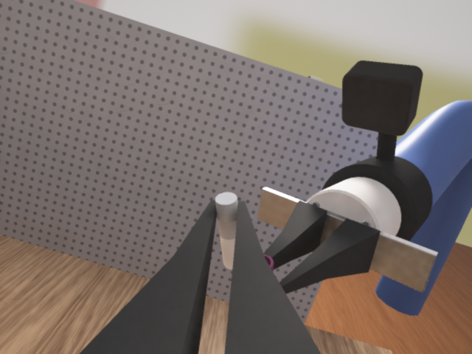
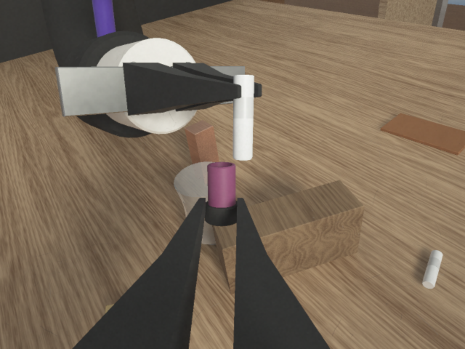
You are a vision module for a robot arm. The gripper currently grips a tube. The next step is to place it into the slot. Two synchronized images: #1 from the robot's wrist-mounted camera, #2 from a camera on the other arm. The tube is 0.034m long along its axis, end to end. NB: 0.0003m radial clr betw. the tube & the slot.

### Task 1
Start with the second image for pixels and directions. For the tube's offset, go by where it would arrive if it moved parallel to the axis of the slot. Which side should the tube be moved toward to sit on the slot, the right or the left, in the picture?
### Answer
left

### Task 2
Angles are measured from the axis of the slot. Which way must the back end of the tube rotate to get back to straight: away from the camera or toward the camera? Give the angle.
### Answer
Toward the camera, 3.0°

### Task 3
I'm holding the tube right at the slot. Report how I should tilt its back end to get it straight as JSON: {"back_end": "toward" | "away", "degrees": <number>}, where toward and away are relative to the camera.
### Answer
{"back_end": "toward", "degrees": 3.0}

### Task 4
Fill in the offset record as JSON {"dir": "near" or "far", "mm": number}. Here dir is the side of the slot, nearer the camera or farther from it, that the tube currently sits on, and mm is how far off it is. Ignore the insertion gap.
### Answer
{"dir": "far", "mm": 8.0}

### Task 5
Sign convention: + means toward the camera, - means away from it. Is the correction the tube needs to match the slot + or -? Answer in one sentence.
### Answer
The correction is +.
